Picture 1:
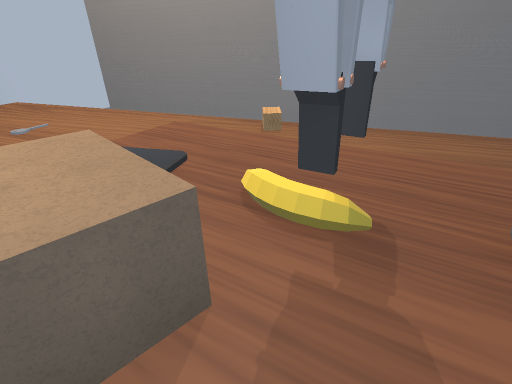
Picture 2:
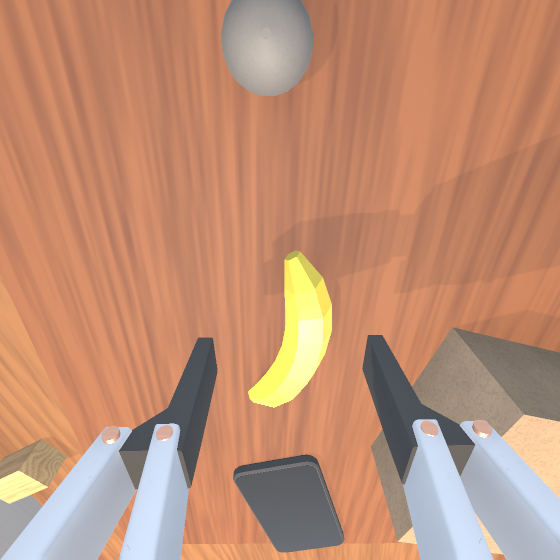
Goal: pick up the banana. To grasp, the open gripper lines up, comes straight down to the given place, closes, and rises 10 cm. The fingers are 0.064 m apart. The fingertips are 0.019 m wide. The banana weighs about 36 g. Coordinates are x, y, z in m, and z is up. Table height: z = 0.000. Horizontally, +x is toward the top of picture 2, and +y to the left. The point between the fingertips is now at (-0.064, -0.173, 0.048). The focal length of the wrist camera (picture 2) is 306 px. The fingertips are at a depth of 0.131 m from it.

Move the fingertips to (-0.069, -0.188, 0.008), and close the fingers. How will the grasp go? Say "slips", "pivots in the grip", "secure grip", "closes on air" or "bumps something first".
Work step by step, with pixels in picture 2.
Open fingertips: (255, 311) and (371, 310)
Their height above the table: 0.008 m
Way in: clear.
The fingers overlap it by 0.015 m from their tips.
Width at the pads: 0.025 m
Once gripped, the pads press on it head-on.
Weight: about 36 g
Center of mass: (295, 347), 0.024 m horizontally from the middle of where it's gripped
The pads can hold that.
Answer: secure grip

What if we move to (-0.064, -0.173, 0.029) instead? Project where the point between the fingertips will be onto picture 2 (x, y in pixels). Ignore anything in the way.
(288, 326)

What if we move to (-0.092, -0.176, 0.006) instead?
(291, 340)
